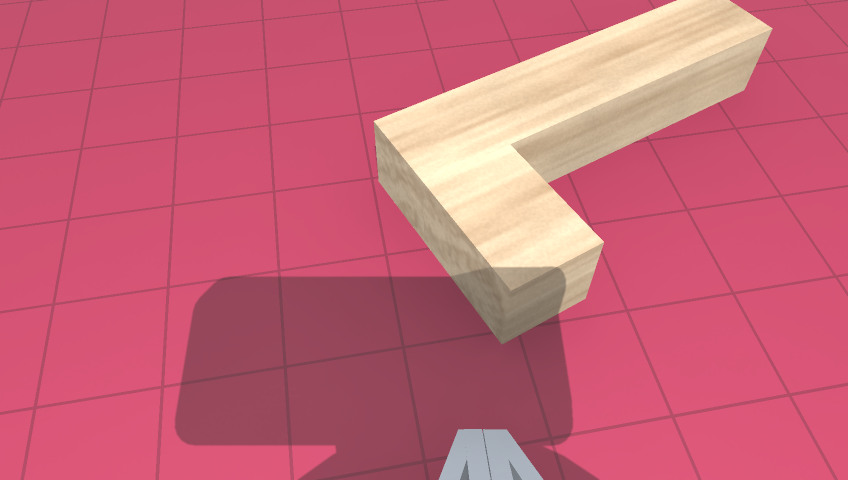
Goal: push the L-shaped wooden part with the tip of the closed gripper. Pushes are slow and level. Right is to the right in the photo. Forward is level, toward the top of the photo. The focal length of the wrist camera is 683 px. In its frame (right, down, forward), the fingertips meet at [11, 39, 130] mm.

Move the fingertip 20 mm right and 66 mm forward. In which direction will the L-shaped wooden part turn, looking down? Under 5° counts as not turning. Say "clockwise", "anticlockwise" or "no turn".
no turn
